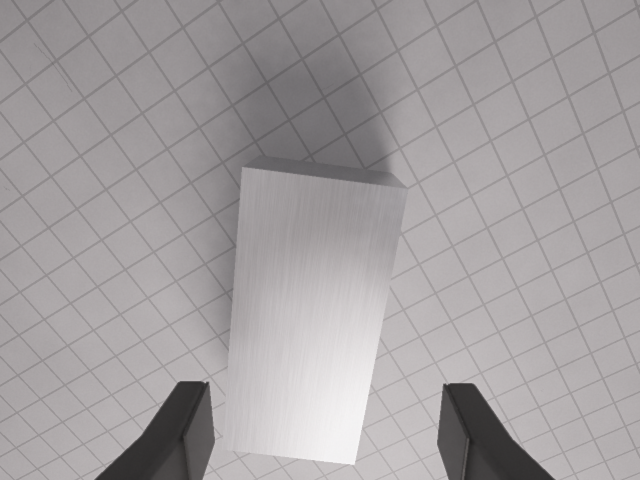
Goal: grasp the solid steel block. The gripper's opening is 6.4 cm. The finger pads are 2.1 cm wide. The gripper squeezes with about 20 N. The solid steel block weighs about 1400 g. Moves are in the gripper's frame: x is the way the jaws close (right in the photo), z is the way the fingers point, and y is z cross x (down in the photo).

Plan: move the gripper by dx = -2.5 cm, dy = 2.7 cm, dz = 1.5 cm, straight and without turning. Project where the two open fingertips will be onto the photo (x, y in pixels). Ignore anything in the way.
(157, 446) and (346, 448)

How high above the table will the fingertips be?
4.4 cm

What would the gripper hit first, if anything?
Nothing

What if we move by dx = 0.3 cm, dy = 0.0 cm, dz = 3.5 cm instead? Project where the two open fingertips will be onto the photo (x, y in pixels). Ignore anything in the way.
(245, 344) and (421, 345)

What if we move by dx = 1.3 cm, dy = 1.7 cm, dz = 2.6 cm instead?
(272, 400) and (453, 401)

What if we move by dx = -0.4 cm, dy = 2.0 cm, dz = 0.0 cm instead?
(204, 466) and (420, 468)

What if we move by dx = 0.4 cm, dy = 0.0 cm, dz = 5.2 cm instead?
(257, 322) and (416, 323)

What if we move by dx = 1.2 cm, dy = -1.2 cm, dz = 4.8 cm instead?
(273, 298) and (441, 299)

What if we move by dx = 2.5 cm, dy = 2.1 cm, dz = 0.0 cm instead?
(302, 472) and (518, 474)
